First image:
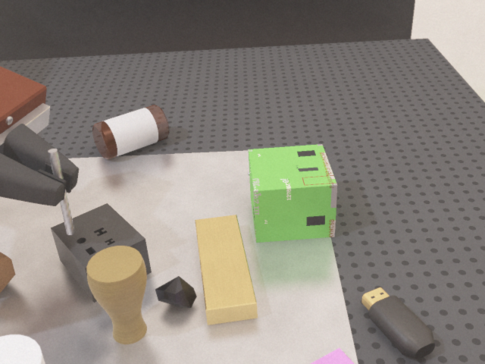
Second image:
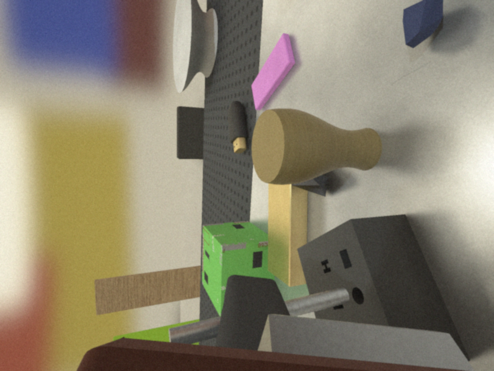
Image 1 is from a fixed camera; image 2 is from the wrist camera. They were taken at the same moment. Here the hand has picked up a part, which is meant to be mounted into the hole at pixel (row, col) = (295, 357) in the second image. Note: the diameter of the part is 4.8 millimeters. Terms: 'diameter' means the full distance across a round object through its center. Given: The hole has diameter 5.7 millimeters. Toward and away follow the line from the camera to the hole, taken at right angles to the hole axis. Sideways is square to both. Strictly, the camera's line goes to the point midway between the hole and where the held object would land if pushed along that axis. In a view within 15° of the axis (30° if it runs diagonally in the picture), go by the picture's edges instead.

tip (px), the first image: (70, 232)
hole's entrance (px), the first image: (81, 240)
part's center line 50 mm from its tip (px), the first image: (54, 158)
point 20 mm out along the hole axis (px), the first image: (74, 214)
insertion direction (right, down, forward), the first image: [0.05, 0.84, 0.54]
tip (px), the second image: (344, 295)
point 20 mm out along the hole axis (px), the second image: (309, 306)
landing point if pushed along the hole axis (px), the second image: (366, 290)
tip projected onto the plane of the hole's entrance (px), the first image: (74, 245)

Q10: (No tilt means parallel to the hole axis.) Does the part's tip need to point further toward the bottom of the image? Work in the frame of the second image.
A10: Yes

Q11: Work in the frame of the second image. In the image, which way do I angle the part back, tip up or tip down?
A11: Tip down

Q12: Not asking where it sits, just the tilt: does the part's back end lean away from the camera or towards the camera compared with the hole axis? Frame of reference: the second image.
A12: away

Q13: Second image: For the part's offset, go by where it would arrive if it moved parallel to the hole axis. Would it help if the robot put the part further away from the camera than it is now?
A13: Yes

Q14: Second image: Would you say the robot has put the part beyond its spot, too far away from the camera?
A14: No

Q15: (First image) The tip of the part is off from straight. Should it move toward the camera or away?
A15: away

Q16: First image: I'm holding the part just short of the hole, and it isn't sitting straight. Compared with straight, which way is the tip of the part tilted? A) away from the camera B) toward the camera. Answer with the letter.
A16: B
